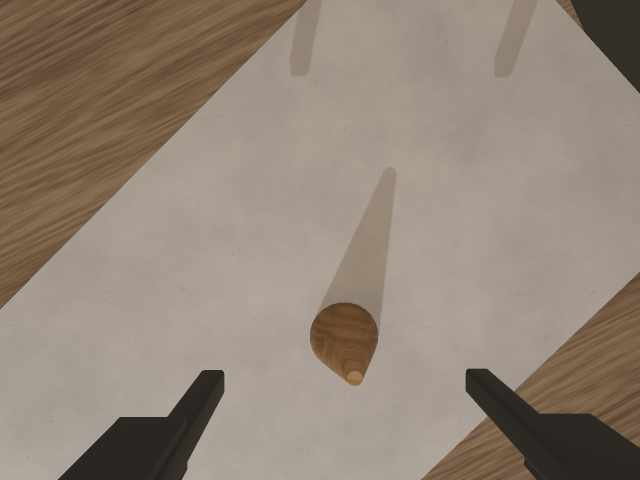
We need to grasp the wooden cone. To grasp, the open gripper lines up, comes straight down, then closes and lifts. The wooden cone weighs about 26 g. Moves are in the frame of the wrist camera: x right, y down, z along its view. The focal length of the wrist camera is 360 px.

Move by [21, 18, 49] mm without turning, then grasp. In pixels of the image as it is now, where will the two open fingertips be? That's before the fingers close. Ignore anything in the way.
[286, 379] and [466, 378]

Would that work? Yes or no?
No

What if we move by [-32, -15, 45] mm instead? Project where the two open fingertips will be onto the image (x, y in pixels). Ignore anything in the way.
[187, 319] and [371, 318]
